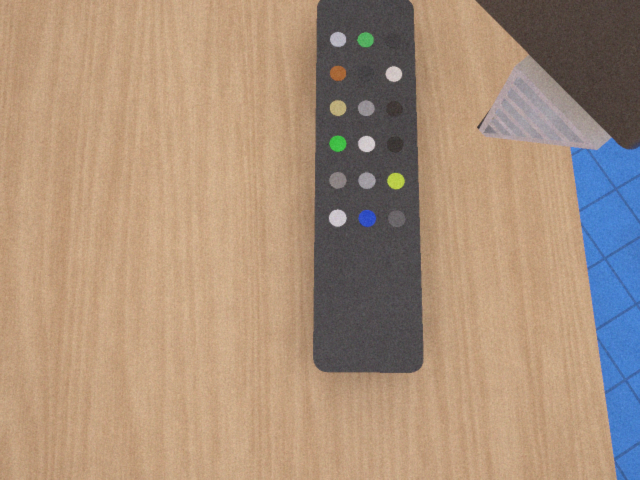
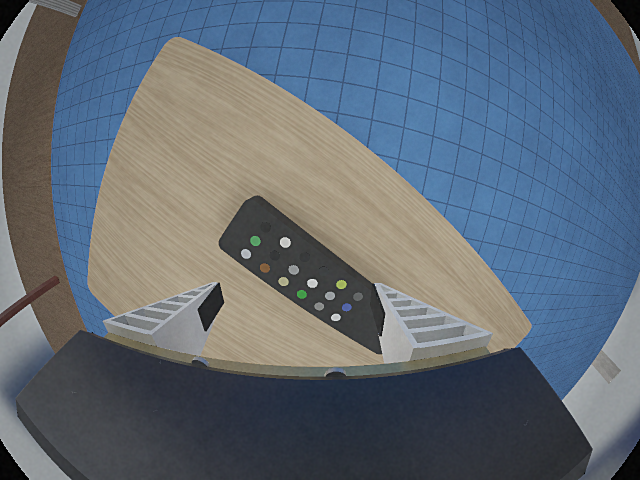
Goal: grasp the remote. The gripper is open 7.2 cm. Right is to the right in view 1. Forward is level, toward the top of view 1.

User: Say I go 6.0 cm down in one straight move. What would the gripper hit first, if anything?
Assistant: The remote
